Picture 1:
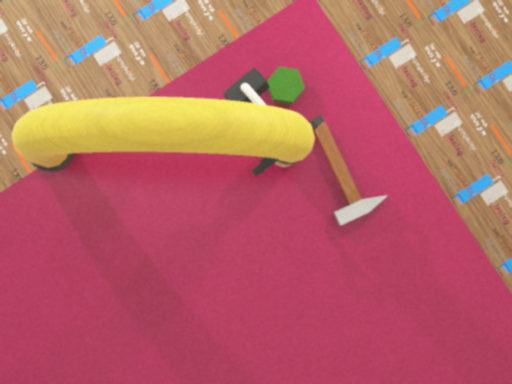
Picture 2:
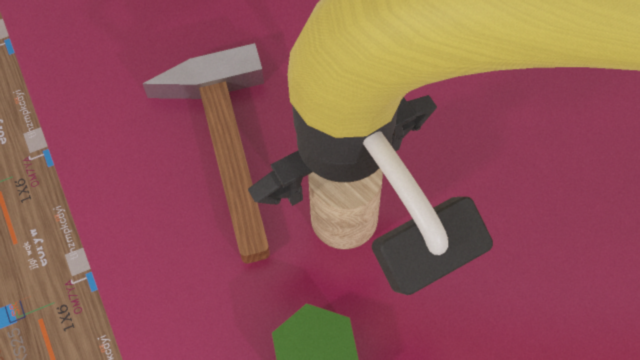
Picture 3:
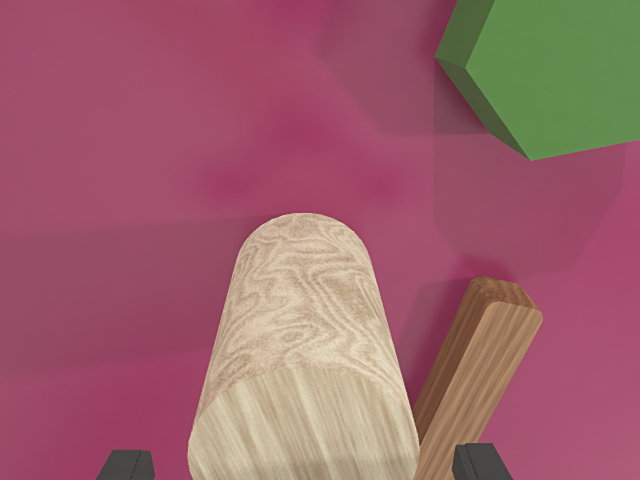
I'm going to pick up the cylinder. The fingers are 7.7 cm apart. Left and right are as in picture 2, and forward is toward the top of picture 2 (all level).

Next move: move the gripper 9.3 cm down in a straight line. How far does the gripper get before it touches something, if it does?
About 5.2 cm
